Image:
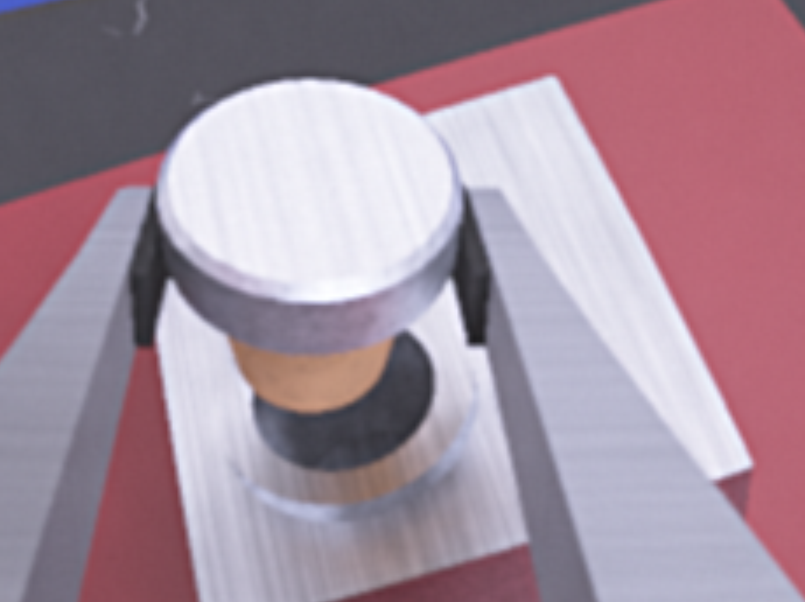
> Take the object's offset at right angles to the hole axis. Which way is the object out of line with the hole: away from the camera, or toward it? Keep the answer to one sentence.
It is out of line away from the camera.
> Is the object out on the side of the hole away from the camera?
Yes
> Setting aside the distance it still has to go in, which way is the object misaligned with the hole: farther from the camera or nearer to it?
Farther
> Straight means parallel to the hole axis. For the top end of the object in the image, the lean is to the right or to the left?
right
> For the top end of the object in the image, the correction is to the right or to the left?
left
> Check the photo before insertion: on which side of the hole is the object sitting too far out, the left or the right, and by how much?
The left, 2 mm
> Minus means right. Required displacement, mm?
-2 mm
